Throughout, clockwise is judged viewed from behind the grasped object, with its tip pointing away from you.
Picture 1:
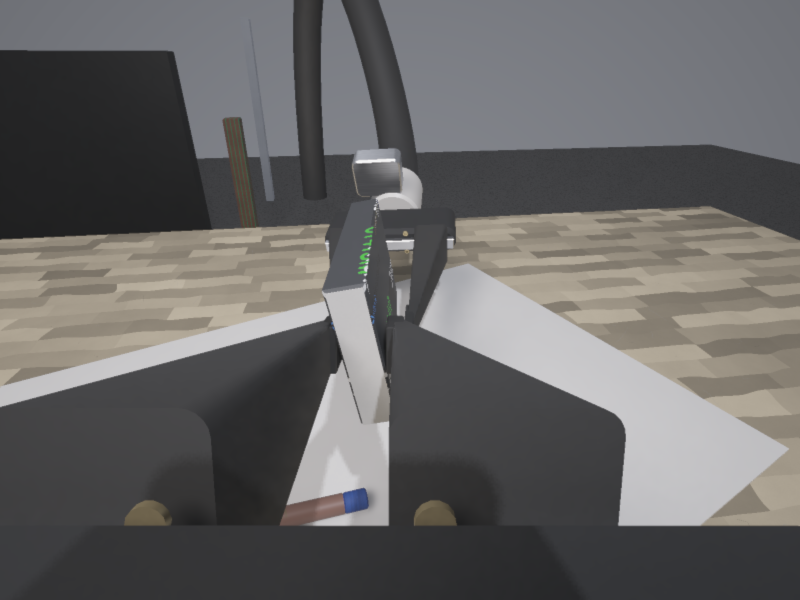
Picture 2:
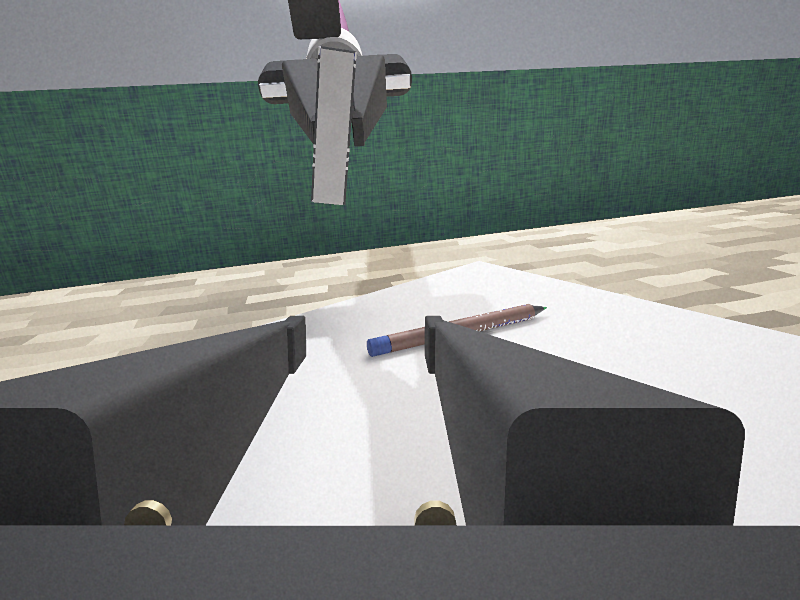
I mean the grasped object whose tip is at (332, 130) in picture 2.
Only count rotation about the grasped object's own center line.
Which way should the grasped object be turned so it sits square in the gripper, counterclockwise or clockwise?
clockwise
